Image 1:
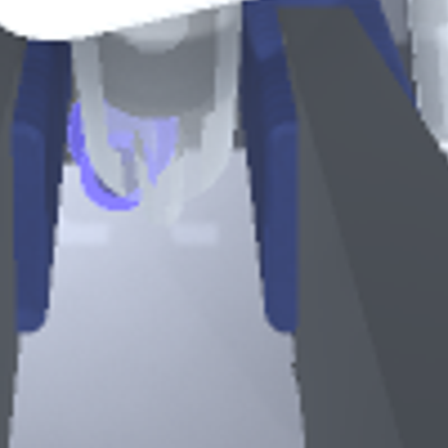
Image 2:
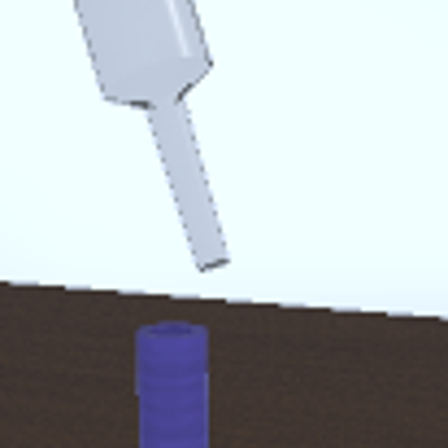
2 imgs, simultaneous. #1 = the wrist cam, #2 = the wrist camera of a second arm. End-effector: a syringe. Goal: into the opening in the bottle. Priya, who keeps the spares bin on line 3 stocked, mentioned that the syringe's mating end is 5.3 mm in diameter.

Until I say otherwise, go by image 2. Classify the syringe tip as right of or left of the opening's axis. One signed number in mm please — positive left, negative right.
-5.5
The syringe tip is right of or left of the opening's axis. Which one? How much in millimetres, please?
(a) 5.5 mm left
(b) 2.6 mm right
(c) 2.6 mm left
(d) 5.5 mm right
d
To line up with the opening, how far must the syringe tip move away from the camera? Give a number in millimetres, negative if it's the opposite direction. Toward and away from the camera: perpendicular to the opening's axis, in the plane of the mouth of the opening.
-0.7
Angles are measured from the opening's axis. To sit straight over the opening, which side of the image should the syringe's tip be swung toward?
Left
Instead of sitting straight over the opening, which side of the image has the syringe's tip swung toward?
Right
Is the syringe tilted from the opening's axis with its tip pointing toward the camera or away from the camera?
Toward
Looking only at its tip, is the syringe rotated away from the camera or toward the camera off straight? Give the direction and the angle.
Toward the camera, 23°
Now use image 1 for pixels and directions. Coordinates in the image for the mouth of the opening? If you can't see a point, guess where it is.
[118, 171]
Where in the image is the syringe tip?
[161, 207]
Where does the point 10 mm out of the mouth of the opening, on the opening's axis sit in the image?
[116, 188]
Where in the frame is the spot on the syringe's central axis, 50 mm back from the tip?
[155, 35]
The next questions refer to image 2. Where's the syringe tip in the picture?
[214, 265]
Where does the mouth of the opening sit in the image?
[171, 330]
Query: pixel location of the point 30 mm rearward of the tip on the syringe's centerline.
[146, 43]
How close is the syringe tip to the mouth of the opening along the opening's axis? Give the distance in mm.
8.1 mm
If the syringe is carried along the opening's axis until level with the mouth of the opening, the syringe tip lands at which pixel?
[215, 328]
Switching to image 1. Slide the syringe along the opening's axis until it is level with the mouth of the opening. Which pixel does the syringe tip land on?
[161, 193]
